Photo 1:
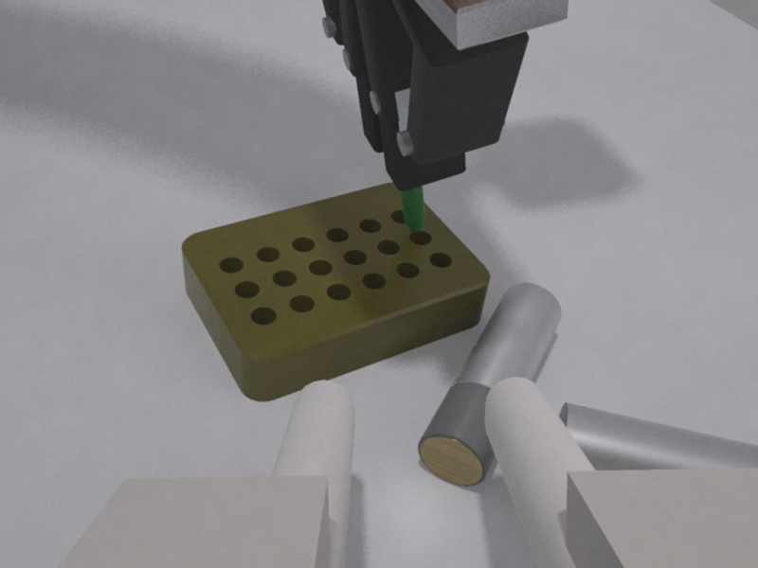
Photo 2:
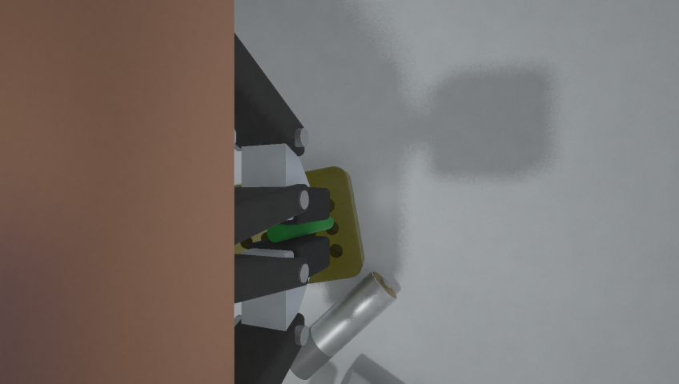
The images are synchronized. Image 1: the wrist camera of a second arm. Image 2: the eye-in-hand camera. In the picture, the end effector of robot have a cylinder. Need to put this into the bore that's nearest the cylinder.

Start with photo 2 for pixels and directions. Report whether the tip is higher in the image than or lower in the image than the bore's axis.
Higher
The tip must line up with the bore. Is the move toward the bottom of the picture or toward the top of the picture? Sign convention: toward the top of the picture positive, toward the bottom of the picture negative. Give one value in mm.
-2.5
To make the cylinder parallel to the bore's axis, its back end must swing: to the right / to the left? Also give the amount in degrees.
12 deg right
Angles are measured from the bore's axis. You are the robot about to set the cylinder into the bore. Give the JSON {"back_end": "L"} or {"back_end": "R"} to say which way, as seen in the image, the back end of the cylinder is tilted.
{"back_end": "L"}
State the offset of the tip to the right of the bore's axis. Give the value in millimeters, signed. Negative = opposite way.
-0.5
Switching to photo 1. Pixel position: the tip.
(415, 227)
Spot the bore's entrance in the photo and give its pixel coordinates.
(420, 237)
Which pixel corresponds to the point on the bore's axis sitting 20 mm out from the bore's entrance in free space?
(431, 168)
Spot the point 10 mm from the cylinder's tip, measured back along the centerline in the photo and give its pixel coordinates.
(412, 195)
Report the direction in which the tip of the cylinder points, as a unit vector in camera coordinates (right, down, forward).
[0.10, 0.69, 0.71]
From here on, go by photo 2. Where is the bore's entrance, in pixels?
(331, 228)
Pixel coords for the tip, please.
(330, 221)
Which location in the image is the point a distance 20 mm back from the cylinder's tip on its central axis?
(306, 226)
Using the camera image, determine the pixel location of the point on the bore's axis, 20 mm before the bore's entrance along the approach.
(321, 234)
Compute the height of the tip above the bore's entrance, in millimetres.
1.4
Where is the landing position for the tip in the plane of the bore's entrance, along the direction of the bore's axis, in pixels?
(330, 221)
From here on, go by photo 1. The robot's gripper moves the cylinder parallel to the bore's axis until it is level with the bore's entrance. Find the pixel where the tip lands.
(414, 231)
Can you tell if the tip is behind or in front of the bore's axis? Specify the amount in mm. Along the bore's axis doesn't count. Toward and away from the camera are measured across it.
2.0 mm behind
